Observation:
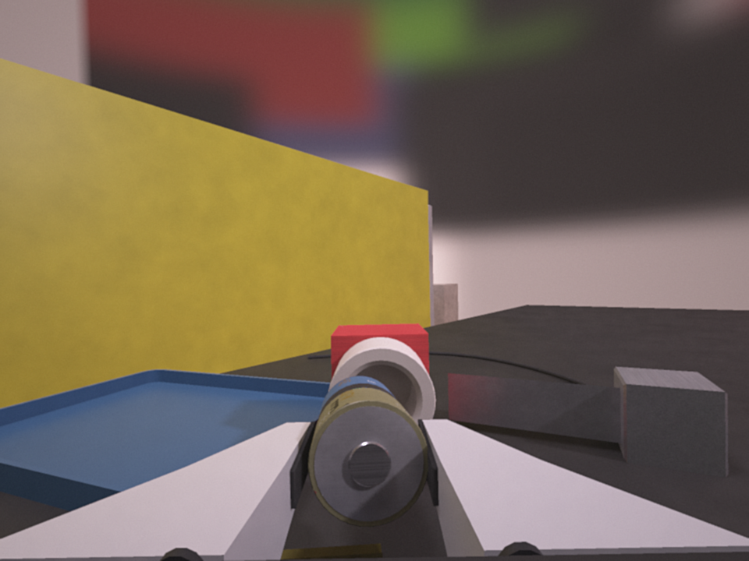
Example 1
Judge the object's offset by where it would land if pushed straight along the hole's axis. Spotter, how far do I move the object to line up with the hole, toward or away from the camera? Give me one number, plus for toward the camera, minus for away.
+0.7 mm
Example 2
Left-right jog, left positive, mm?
-7.8 mm
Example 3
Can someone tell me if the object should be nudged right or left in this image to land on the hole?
It should be nudged right.
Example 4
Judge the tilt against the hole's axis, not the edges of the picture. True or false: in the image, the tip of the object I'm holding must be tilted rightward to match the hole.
True
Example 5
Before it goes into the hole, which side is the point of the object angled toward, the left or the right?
It's angled toward the left.
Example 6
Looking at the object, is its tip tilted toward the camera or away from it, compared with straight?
away
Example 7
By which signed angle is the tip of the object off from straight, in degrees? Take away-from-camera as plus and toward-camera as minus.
+8°
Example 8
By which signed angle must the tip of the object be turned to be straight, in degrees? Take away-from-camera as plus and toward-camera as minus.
-8°
